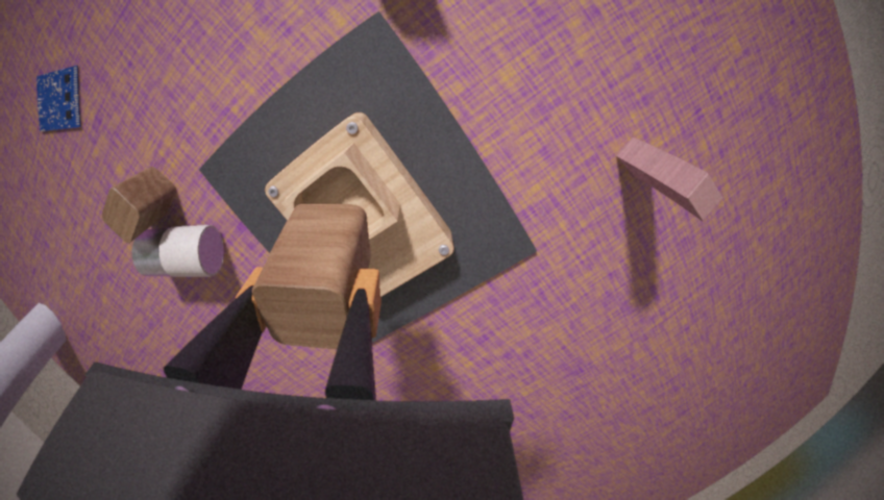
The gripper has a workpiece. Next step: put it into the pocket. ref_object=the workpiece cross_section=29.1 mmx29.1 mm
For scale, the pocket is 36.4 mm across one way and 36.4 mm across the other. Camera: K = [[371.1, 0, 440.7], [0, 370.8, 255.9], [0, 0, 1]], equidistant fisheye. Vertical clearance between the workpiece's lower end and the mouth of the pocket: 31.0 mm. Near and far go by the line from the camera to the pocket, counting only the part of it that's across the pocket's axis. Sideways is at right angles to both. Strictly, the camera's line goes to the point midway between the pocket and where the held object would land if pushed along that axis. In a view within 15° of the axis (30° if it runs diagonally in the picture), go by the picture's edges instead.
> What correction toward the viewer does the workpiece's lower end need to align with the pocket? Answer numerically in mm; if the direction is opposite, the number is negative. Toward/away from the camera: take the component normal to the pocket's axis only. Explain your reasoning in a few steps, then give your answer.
Leading end at (332, 235), pocket at (337, 211)
Gap along the axis ≈ 31.0 mm
Pushed straight in, it lands at (347, 206)
Its miss has a component of 9.2 px toward the viewer
Scale that way ≈ 1.96 px/mm
Offset = 9.2 / 1.96 = 4.7 mm
Answer: -4.7

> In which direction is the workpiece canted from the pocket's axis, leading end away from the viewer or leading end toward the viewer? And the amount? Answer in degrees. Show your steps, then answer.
Leading end at (332, 235)
30 mm back along its center line: (313, 290)
If it were straight, that would be at (312, 276)
The difference has a component of 13.4 px away from the viewer
At about 2.46 px/mm, that's 13.4 / 2.46 = 5.4 mm
Its rear end leans asin(5.4 / 30) = 10° that way, so its leading end points toward the viewer
Answer: toward, 10°

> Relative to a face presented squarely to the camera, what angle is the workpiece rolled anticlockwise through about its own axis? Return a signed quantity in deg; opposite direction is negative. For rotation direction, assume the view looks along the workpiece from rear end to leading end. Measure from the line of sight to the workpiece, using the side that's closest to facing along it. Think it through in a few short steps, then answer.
Across its leading end, its midline runs from (299, 234) to (368, 236)
Square to the camera, that would run from (299, 222) to (366, 247)
So it's rolled about 24° anticlockwise
Answer: 24

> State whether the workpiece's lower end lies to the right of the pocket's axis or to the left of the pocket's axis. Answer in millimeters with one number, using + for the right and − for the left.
2.8

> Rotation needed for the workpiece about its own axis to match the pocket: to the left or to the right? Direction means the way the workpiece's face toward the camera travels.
left

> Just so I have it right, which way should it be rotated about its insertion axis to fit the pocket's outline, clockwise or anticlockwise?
Anticlockwise

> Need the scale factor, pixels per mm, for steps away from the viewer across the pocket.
1.9

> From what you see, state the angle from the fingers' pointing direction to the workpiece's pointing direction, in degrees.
11°

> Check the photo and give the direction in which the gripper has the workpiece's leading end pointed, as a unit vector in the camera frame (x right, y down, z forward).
[0.00, -0.64, 0.77]
